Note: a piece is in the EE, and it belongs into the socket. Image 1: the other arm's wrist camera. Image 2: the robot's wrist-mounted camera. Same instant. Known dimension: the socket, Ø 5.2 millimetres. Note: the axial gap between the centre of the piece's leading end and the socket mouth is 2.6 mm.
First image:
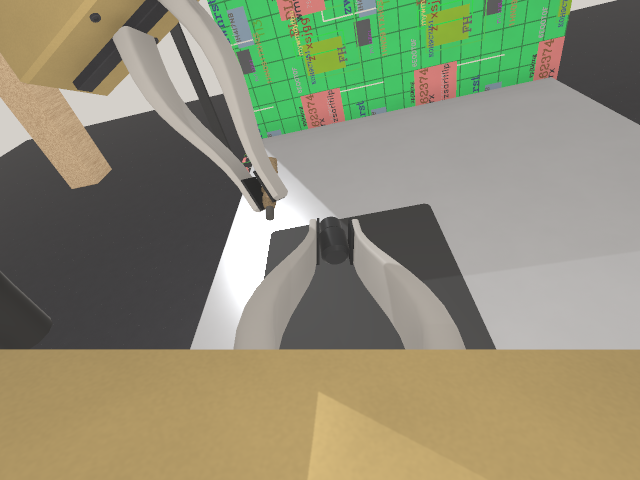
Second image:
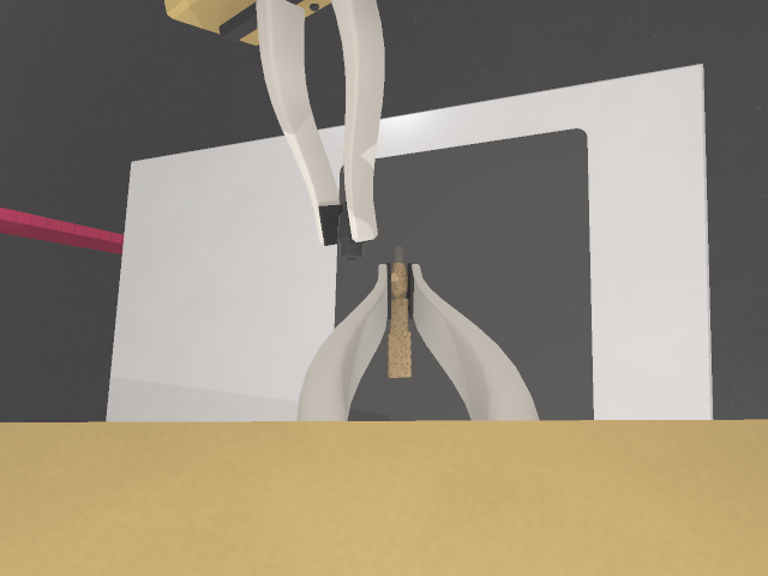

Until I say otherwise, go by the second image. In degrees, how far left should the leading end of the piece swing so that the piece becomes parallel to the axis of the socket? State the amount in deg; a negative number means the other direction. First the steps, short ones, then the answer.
Leading end at [398, 248]
50 mm back along its center line: [399, 362]
If it were straight, that would be at [398, 362]
The difference has a component of 1.5 px right
At about 2.42 px/mm, that's 1.5 / 2.42 = 0.6 mm
Its tail end leans asin(0.6 / 50) = 1° that way, so its leading end points left
=> -1
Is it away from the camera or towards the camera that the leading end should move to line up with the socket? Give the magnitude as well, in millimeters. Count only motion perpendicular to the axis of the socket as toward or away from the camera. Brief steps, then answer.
The second image: leading end at [398, 248], socket at [351, 258]
The first image: leading end at [269, 217], socket at [330, 224]
Let g be the gap along the axis, d the offset away from the second image's camera, and s the offset to the right in the second image
s ≈ 22.2 mm
In the second image it looks -5.6 mm out along the axis: 0.95 g + 0.32 d - 0.02 s = -5.6
In the first image it looks 9.5 mm out along the axis: 0.7 g - 0.63 d - 0.33 s = 9.5
Solving: g = 2.6 mm, d = -23.8 mm
=> 23.8 mm away
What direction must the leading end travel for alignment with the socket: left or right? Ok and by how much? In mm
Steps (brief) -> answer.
Leading end at [398, 248], socket at [351, 258]
Gap along the axis ≈ 2.6 mm
Pushed straight in, it lands at [399, 242]
Its miss has a component of 47.1 px right
Scale that way ≈ 2.12 px/mm
Offset = 47.1 / 2.12 = 22.2 mm
=> 22.2 mm left
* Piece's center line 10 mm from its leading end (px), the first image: [269, 205]
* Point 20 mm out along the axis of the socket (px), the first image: [325, 200]
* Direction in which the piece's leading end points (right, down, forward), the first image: [0.12, 0.72, -0.69]
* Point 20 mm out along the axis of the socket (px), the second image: [349, 297]
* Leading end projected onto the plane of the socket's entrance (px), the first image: [270, 221]
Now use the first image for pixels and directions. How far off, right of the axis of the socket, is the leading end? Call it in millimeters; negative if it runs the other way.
-31.9
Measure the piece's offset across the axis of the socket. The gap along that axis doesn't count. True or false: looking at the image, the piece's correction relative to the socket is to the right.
True
